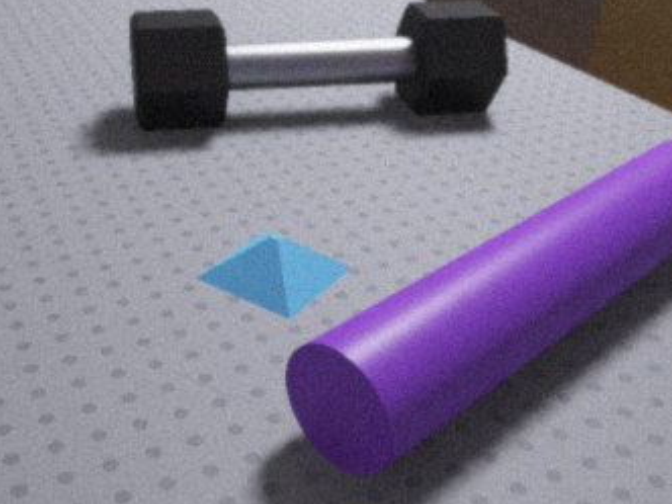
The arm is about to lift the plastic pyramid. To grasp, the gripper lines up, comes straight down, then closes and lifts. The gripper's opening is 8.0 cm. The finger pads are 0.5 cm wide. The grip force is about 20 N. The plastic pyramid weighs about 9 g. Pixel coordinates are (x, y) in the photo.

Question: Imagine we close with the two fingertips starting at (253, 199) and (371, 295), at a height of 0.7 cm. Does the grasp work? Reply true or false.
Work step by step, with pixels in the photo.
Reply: Way in: clear.
The fingers overlap it by 0.2 cm from their tips.
They meet a corner or a slope.
That's too steep for friction to hold.
Answer: false
